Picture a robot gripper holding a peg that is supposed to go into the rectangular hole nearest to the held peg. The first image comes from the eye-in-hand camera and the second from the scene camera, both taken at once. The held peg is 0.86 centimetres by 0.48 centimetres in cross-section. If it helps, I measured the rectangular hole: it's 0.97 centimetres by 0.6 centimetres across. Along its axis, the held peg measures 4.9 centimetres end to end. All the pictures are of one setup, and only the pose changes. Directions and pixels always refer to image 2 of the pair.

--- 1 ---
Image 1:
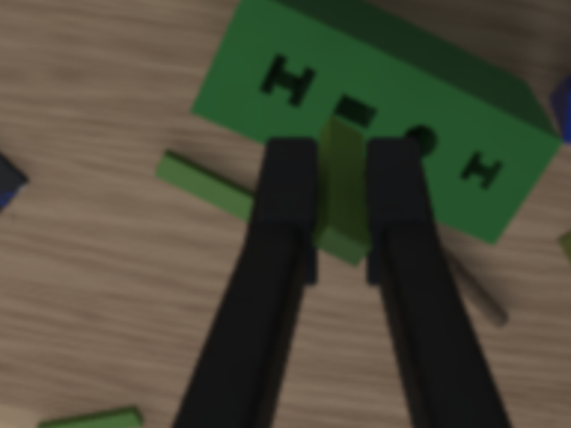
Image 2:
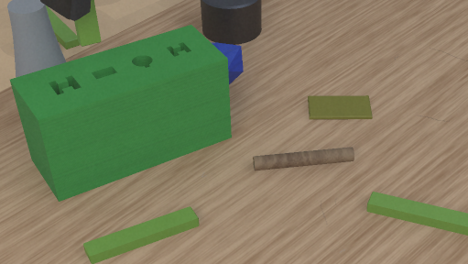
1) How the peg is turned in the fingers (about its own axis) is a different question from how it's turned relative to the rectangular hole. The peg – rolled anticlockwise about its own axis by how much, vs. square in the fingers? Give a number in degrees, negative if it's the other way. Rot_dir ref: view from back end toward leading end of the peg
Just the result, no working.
-32
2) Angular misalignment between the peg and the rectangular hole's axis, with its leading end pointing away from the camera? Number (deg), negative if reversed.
0
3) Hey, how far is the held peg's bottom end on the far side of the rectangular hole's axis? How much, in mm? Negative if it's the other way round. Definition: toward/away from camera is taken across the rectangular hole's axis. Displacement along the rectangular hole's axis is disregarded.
-1.0
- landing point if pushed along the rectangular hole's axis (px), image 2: [96, 75]
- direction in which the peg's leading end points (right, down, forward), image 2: [-0.01, 0.71, 0.71]

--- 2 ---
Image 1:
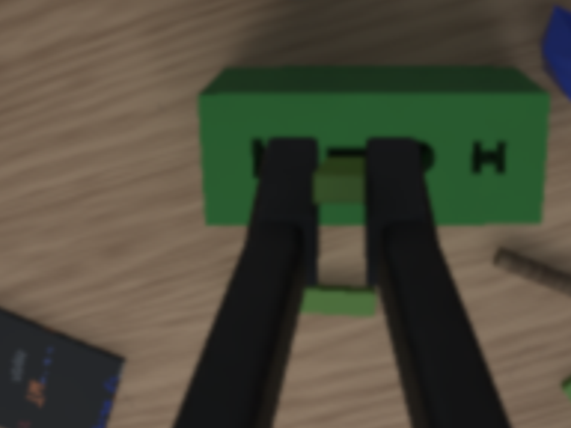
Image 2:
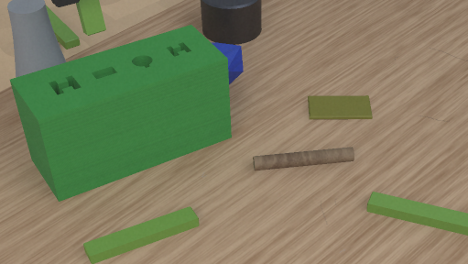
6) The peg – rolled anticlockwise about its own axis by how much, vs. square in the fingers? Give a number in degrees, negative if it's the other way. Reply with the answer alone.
0
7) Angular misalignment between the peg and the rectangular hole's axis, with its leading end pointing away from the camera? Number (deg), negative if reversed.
-11
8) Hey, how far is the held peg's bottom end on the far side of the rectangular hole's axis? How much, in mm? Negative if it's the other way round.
2.7
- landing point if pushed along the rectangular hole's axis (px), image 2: [101, 69]
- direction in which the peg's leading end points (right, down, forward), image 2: [0.12, 0.81, 0.57]

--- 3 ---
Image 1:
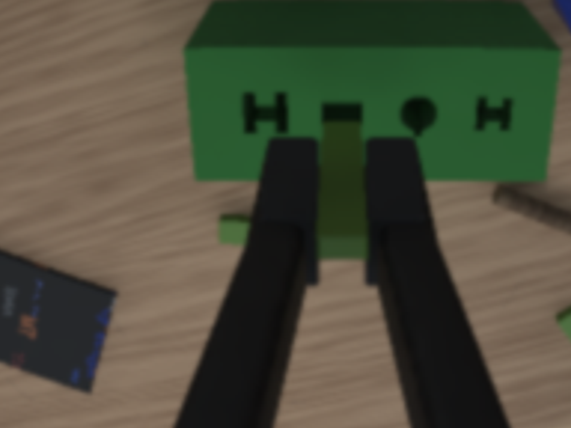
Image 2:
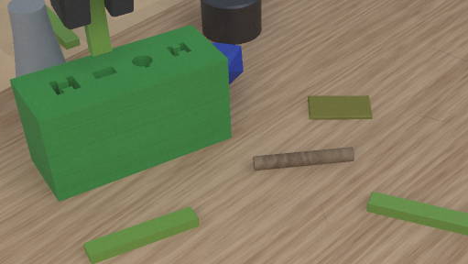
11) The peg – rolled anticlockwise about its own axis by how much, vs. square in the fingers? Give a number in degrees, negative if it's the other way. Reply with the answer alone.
0
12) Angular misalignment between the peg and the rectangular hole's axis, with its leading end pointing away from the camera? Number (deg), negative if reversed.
0
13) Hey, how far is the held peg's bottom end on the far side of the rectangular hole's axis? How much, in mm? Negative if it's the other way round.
0.0
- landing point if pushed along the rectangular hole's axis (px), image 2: [104, 72]
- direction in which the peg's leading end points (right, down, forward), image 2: [-0.01, 0.71, 0.71]

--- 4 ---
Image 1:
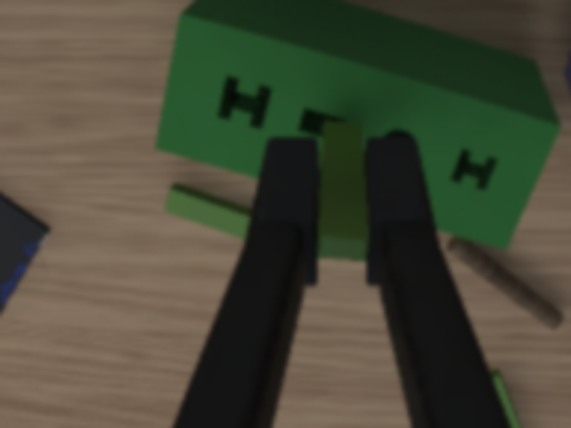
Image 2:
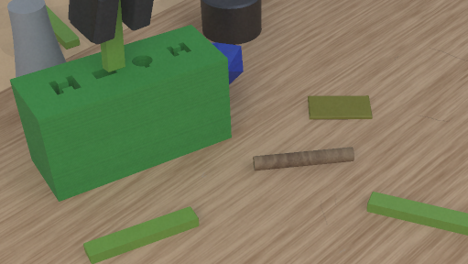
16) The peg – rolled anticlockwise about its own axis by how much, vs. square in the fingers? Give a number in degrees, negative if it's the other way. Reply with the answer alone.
-6
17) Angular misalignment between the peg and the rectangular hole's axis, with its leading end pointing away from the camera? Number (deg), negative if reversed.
-3
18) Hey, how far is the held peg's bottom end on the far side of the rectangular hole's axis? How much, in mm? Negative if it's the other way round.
1.7
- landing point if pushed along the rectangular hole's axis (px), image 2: [114, 69]
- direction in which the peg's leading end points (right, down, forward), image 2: [-0.06, 0.76, 0.65]
